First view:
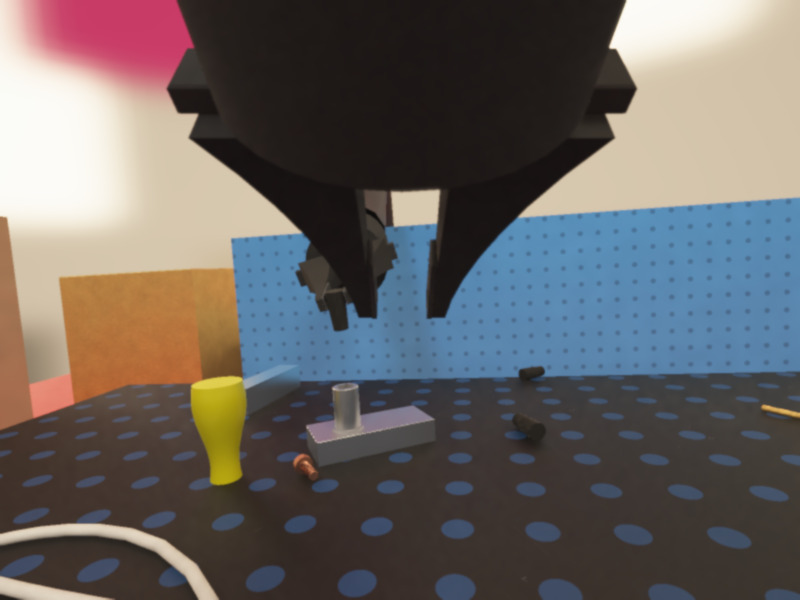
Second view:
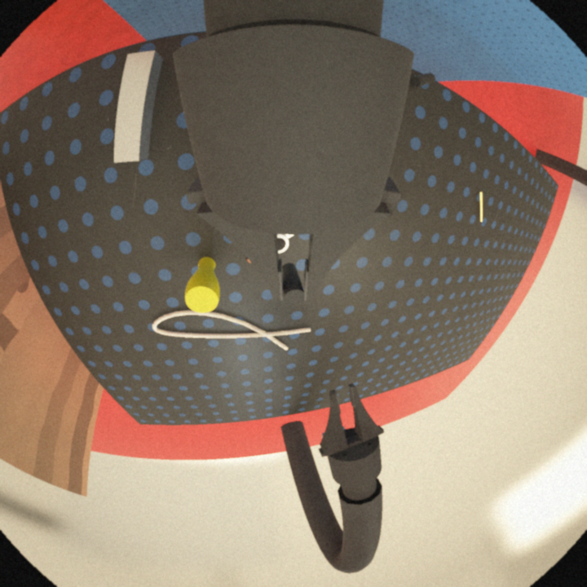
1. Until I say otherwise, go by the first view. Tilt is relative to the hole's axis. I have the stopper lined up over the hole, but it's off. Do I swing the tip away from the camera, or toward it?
Toward the camera.
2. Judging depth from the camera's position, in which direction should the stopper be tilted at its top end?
Away from the camera's position
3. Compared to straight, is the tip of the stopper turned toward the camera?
No
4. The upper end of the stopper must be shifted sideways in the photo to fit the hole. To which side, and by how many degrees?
Right, 5.7°
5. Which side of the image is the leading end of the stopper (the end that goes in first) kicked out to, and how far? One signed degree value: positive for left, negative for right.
-5.7°
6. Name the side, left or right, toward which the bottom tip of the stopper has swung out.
right
